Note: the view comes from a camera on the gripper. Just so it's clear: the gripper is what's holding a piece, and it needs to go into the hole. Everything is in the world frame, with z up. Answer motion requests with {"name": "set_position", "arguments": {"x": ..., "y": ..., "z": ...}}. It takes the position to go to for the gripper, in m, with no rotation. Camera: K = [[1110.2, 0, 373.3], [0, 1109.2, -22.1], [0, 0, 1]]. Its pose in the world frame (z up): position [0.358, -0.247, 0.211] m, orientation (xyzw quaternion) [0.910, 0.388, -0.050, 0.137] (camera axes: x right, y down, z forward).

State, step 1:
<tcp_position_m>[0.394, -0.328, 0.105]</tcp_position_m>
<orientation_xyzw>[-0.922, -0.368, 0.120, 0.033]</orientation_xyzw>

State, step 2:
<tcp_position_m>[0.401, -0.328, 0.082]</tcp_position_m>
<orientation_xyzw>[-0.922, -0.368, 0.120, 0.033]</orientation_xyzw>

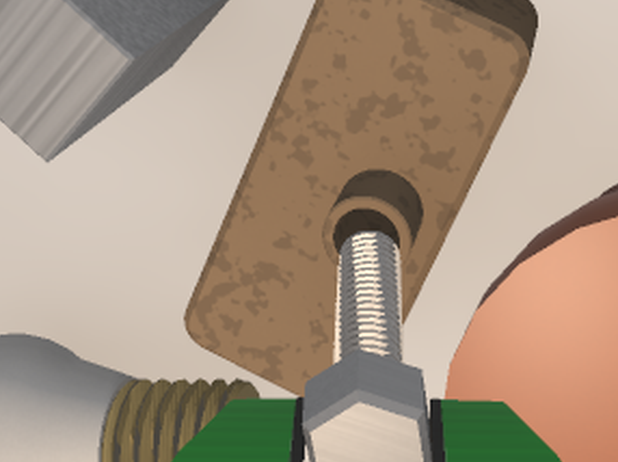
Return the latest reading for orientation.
[-0.922, -0.368, 0.120, 0.033]

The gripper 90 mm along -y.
{"name": "set_position", "arguments": {"x": 0.401, "y": -0.418, "z": 0.082}}

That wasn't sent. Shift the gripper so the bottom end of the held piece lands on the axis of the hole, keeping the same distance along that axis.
{"name": "set_position", "arguments": {"x": 0.400, "y": -0.330, "z": 0.082}}
